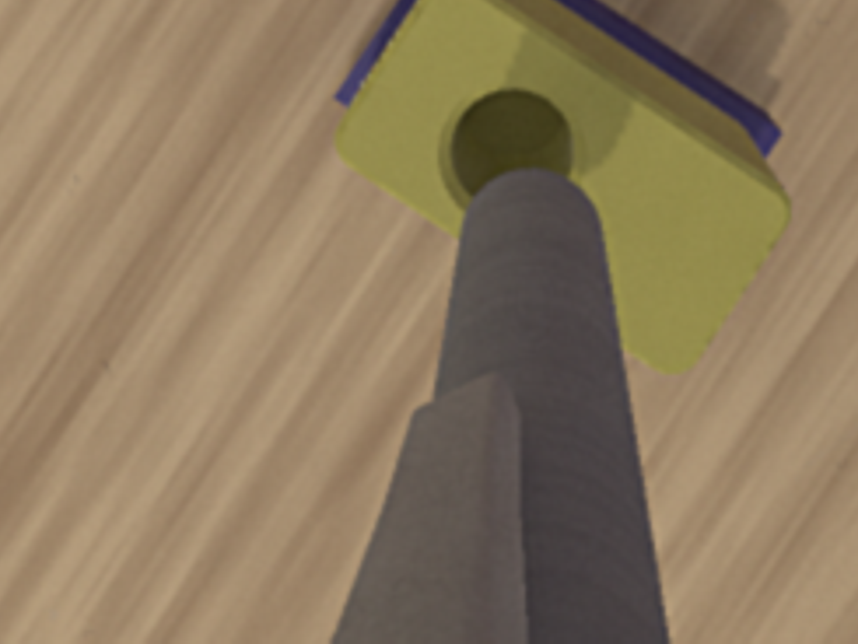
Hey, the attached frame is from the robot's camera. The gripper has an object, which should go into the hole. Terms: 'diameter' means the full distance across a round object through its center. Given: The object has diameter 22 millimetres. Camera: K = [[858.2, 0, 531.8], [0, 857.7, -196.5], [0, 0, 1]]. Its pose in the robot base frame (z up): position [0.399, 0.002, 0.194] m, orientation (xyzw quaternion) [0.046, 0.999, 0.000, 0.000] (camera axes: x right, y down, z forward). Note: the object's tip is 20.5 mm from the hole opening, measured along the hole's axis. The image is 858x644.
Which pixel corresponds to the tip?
(531, 240)
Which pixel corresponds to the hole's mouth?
(512, 155)
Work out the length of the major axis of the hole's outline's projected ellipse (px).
126 px
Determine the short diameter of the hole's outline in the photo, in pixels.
125 px
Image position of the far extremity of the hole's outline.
(510, 218)
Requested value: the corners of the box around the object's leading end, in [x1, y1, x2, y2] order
[460, 169, 603, 312]
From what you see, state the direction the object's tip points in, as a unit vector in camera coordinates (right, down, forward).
[0.00, 0.00, 1.00]
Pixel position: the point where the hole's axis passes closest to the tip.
(509, 210)
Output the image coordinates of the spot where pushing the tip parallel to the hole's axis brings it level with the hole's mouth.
(531, 181)
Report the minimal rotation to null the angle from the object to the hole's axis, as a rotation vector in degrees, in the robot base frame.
[0, 0, 0]
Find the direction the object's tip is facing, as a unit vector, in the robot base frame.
[0.00, 0.00, -1.00]
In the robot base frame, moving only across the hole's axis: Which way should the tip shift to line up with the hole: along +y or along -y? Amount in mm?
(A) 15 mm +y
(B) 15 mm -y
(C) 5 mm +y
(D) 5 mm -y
D
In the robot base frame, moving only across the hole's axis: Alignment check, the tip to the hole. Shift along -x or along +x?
+x
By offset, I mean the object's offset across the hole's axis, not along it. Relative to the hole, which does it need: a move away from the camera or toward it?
toward
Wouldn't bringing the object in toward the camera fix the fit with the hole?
Yes
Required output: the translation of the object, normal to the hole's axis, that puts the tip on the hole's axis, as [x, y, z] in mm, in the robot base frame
[3.0, -4.9, 0.0]
